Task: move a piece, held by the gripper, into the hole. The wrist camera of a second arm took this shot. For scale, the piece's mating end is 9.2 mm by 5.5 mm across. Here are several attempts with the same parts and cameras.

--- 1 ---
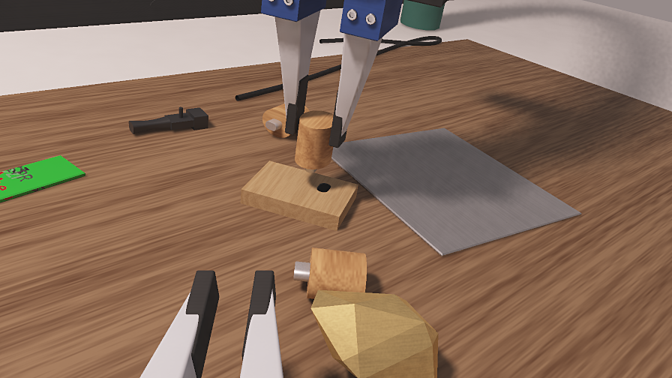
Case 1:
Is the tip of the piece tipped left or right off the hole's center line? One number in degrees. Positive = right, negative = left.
-1.0

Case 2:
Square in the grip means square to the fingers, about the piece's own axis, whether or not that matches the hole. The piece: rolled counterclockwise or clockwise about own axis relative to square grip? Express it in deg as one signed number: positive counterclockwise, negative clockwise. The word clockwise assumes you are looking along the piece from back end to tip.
0.0

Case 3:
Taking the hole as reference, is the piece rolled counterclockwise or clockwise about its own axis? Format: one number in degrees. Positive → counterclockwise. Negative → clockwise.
-1.6
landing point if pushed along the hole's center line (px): (309, 183)

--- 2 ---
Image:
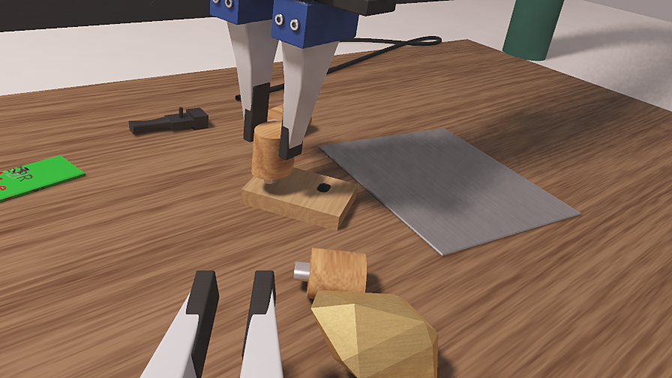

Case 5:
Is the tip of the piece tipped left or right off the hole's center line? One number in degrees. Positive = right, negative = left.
-0.4

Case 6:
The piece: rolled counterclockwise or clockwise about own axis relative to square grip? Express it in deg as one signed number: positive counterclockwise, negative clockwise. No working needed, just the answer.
0.0

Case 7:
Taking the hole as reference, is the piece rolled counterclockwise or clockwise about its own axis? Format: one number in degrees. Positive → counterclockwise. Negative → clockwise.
-19.9
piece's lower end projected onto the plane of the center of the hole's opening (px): (270, 188)

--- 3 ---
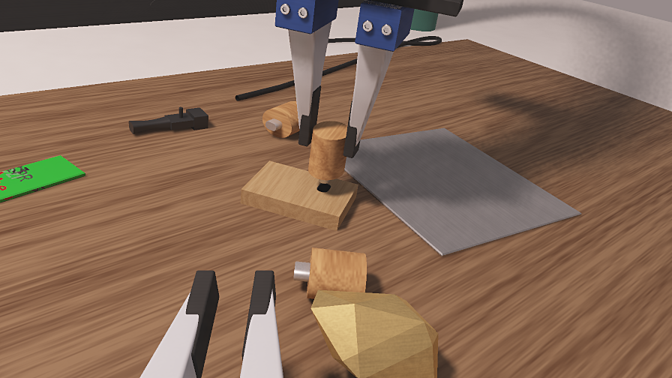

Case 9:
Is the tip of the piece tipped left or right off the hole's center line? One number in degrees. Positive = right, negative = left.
0.0

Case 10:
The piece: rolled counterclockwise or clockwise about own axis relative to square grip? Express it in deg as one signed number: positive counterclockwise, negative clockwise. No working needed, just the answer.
0.0

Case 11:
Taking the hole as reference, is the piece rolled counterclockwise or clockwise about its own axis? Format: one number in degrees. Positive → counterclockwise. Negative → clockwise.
0.0
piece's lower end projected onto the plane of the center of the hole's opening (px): (323, 187)

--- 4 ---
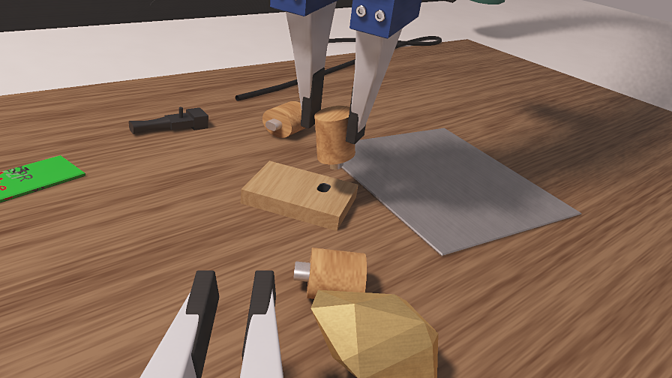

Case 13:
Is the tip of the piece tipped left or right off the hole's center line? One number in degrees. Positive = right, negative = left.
10.3

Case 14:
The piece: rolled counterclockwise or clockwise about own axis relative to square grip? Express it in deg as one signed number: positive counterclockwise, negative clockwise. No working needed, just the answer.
2.0

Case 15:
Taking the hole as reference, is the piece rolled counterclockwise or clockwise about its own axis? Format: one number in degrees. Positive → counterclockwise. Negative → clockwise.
-7.1
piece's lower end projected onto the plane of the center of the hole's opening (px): (333, 190)

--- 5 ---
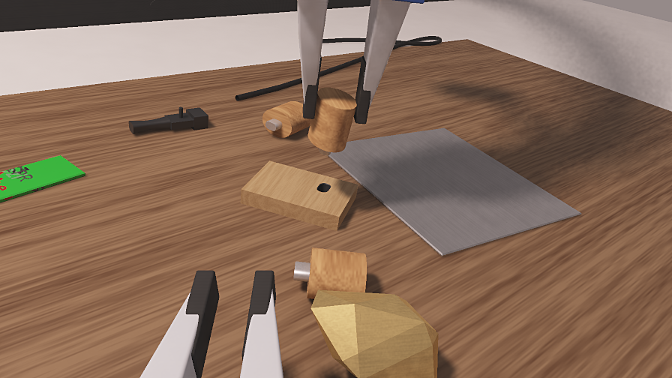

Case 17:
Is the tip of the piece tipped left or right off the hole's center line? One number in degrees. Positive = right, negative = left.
-5.7

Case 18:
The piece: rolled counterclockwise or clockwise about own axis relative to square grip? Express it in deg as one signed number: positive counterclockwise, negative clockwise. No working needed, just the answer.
11.8

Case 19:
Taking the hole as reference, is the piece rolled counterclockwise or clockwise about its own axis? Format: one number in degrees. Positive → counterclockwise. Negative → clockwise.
33.0
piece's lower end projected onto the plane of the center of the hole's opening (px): (318, 195)

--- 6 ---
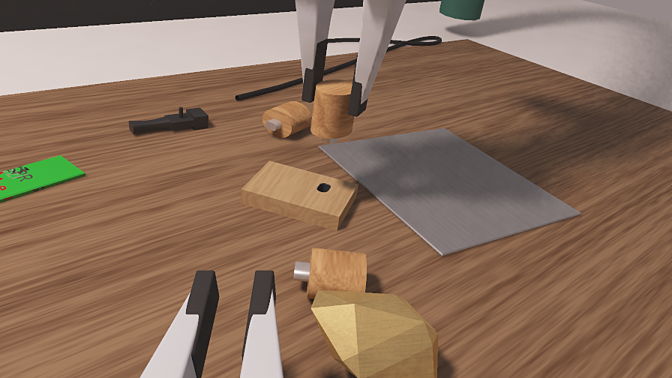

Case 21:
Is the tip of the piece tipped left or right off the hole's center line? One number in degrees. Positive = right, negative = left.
-0.5

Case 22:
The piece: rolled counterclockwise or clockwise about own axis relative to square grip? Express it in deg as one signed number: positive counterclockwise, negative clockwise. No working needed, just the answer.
-15.9

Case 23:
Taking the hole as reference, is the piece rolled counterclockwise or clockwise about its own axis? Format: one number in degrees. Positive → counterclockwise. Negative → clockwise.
-22.2
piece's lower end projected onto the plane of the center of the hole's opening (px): (323, 188)

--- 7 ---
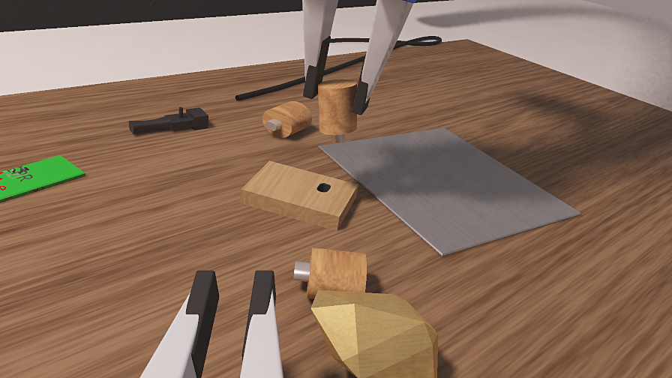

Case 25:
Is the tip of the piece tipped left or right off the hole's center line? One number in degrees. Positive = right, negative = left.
9.0

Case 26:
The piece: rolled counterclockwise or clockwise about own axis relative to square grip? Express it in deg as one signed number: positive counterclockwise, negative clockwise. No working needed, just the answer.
-1.1

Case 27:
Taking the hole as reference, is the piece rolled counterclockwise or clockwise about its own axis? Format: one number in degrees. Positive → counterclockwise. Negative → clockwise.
-0.7
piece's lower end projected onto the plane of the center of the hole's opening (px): (331, 189)

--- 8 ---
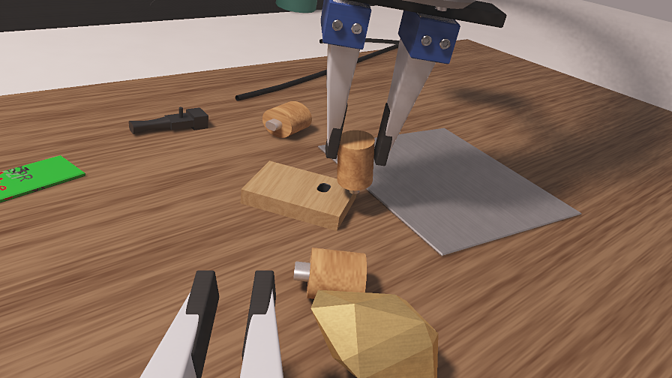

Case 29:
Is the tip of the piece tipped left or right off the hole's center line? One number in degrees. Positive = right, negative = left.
6.8

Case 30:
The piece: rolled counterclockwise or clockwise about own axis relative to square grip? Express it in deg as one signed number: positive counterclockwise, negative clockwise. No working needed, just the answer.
-6.5

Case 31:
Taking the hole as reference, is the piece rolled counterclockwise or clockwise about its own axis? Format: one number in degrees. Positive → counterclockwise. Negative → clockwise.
14.1
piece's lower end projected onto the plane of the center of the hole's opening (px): (353, 195)
